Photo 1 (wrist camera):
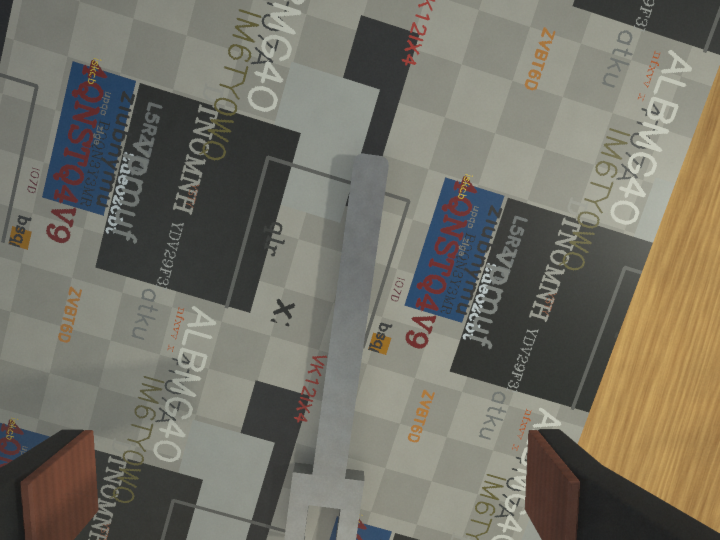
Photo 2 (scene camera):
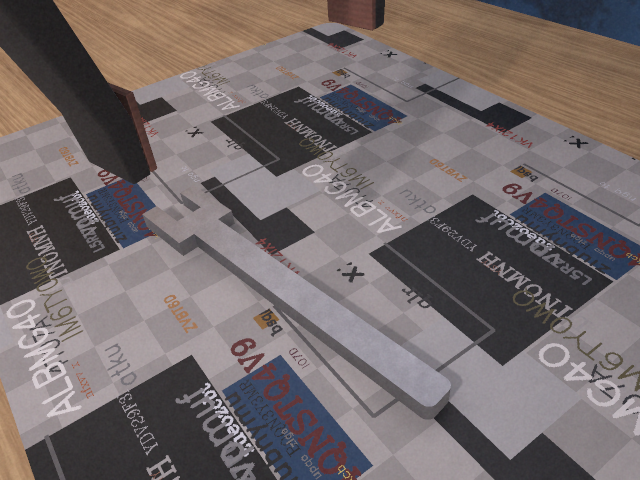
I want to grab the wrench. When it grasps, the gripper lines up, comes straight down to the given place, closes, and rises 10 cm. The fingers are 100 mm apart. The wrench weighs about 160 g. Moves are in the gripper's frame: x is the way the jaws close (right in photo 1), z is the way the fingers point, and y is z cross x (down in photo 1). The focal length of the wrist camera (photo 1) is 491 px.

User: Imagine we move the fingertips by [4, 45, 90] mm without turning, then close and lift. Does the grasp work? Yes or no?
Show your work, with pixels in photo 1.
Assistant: Open fingertips: [224, 458] and [459, 458]
Their height above the table: 4 mm
Way in: clear.
The fingers overlap it by 4 mm from their tips.
Width at the pads: 30 mm
Once gripped, the pads press on it head-on.
Weight: about 160 g
Center of mass: [342, 374], 40 mm horizontally from the middle of where it's gripped
The pads can hold that.
Answer: Yes
